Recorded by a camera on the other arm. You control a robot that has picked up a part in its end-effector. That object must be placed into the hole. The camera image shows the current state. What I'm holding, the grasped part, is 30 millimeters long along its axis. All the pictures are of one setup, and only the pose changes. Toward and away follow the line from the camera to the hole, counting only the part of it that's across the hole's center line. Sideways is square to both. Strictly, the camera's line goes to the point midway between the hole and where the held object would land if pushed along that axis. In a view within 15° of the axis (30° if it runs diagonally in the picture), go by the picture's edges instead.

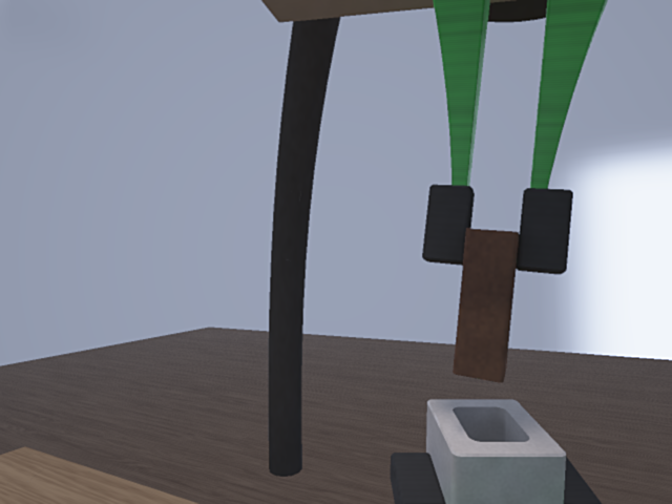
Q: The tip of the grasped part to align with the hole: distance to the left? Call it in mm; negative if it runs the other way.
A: -2.1

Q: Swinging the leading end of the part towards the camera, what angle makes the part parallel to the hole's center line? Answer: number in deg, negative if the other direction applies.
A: -6

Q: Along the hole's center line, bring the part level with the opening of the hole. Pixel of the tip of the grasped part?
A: [478, 422]

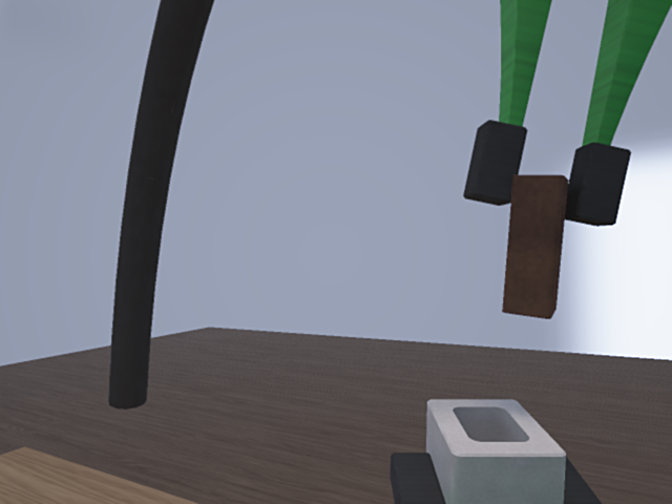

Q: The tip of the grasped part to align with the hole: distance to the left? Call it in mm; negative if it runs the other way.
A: 7.6

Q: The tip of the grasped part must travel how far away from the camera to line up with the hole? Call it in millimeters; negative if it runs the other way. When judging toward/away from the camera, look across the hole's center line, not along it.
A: -11.1

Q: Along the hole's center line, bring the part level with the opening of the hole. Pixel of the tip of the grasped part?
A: [525, 408]

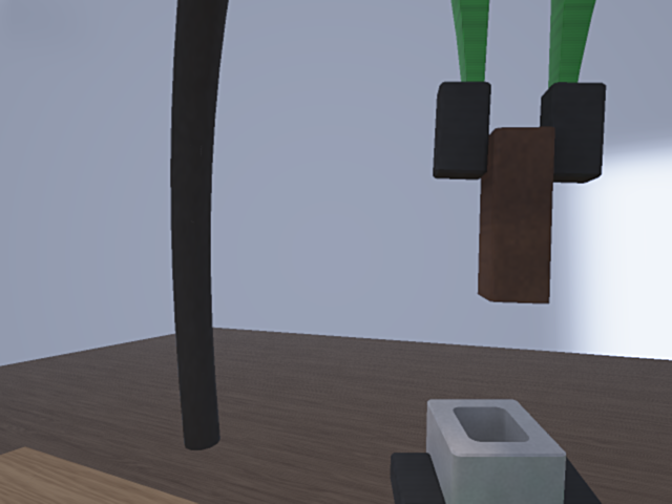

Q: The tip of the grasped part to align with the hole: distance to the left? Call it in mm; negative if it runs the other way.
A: 3.3

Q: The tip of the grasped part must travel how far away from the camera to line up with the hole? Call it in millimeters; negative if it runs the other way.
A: 11.1

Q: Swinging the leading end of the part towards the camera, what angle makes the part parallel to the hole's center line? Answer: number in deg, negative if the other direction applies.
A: -5

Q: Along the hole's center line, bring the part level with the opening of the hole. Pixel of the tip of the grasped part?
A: [504, 450]

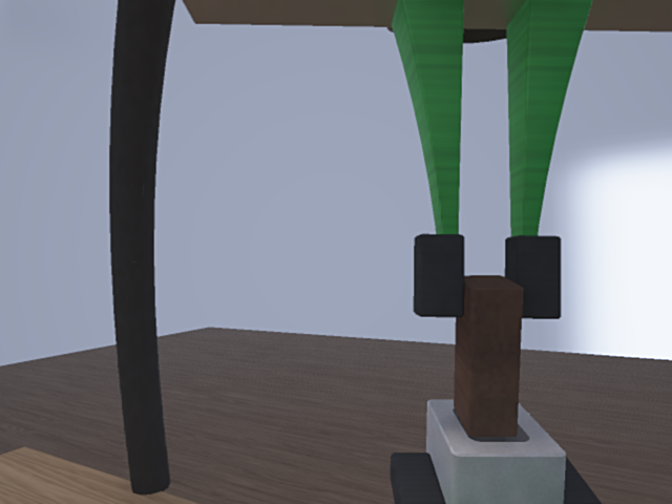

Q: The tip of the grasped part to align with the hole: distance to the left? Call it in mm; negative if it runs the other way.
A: -1.1

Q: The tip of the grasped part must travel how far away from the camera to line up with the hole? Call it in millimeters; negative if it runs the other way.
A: 1.8

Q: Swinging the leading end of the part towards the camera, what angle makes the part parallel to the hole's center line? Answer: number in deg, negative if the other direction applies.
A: 2

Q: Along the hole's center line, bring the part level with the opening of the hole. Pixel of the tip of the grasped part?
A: [483, 426]

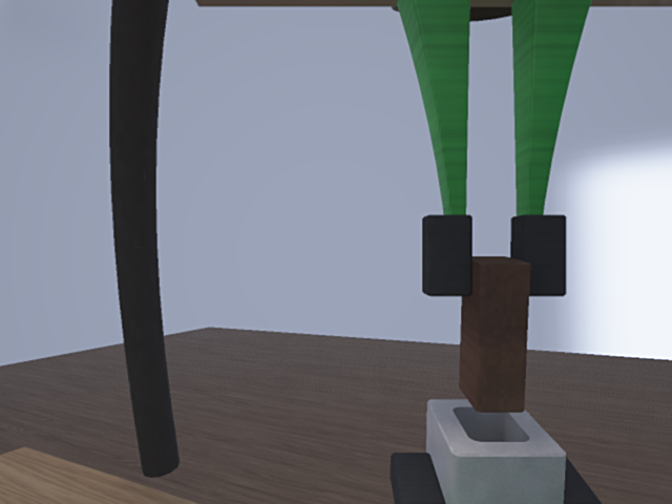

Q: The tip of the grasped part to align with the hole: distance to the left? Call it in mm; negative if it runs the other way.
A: 0.0

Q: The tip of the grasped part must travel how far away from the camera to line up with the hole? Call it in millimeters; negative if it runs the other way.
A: 0.0

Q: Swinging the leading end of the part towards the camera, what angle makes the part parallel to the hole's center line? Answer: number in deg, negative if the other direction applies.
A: 0

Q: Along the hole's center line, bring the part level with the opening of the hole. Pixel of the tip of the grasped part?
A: [488, 423]

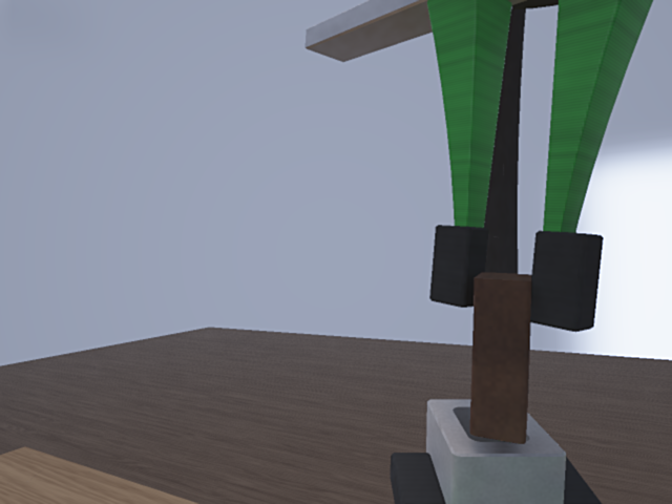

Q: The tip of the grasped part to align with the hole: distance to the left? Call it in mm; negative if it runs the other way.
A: 2.1

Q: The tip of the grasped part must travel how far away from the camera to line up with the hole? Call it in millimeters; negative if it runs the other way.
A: 7.3

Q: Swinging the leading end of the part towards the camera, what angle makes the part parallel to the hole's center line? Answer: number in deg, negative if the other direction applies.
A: -3

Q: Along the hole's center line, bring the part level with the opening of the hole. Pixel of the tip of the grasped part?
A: [499, 440]

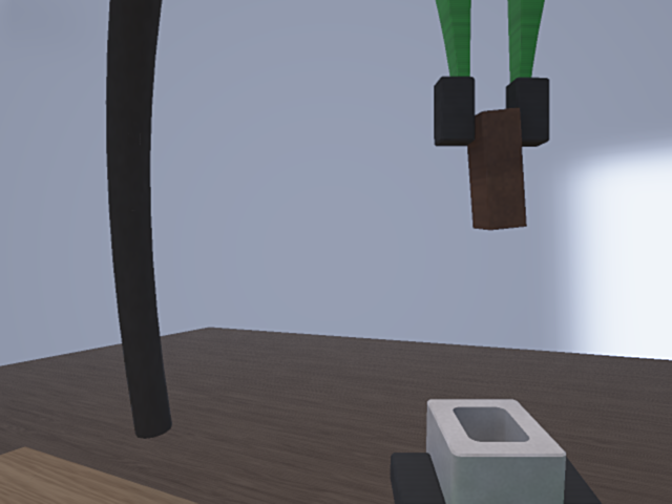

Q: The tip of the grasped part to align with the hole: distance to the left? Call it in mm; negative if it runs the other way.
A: 0.6

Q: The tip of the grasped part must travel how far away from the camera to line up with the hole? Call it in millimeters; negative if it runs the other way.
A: -32.1

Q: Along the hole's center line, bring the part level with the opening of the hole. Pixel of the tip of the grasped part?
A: [493, 373]

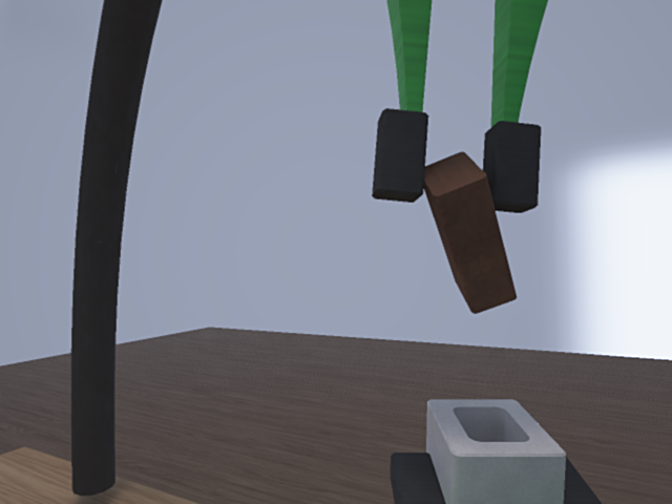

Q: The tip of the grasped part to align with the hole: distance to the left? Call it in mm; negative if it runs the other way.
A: -1.9

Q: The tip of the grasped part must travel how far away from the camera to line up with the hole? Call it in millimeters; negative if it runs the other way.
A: -6.2

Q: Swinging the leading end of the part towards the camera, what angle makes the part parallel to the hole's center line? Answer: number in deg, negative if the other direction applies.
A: 32

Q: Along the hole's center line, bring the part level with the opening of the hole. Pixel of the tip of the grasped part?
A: [480, 410]
